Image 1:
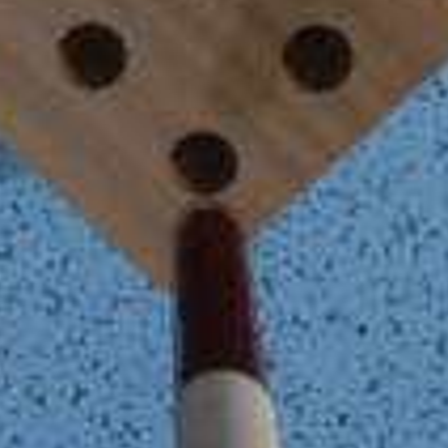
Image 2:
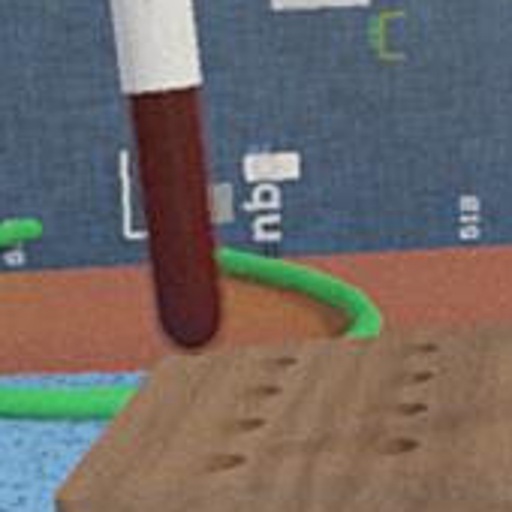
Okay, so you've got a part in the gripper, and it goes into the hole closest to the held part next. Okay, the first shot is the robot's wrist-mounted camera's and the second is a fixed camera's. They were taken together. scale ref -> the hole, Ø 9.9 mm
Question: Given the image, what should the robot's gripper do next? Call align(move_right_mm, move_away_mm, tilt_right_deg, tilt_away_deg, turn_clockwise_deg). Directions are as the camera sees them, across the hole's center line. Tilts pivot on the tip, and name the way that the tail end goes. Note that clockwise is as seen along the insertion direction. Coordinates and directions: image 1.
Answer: align(0.0, 0.2, 0, 0, 0)
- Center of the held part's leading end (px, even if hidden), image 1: (207, 218)
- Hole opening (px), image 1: (203, 163)
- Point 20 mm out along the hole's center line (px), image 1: (209, 248)
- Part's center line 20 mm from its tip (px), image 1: (215, 324)
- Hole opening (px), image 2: (207, 464)
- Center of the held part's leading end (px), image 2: (195, 354)
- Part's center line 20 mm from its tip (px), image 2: (175, 193)
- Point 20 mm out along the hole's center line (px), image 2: (187, 306)
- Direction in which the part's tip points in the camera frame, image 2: [0.11, 0.97, 0.22]
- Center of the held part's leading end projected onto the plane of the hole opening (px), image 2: (209, 463)
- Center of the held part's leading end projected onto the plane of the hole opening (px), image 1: (203, 161)
